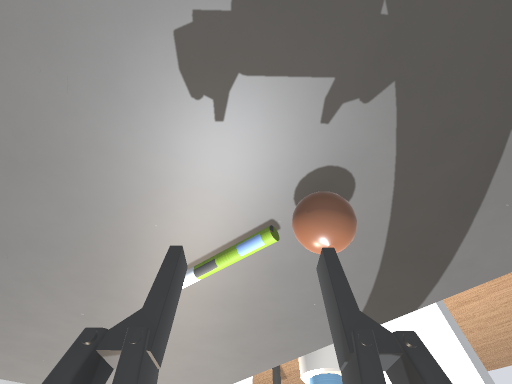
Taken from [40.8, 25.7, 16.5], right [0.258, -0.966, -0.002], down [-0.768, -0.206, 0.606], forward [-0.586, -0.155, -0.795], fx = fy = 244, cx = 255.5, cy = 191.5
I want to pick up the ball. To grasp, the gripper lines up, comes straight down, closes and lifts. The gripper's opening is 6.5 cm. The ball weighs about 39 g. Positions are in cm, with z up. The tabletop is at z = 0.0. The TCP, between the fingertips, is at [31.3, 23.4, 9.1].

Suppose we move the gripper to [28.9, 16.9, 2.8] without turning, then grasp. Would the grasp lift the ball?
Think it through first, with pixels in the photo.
Open fingertips: [284, 224] and [366, 225]
Their height above the table: 2.8 cm
Way in: clear.
The fingers overlap it by 2.2 cm from their tips.
Width at the pads: 4.8 cm
Once gripped, the pads press on it about 10° from head-on.
Weight: about 39 g
Center of mass: [323, 222], 0.1 cm horizontally from the middle of where it's gripped
The pads can hold that.
Answer: Yes

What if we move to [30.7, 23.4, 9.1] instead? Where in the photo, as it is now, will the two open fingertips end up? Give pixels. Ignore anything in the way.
[184, 264] and [313, 266]

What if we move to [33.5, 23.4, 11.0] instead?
[178, 262] and [353, 265]

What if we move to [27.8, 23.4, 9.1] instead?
[179, 295] and [293, 296]
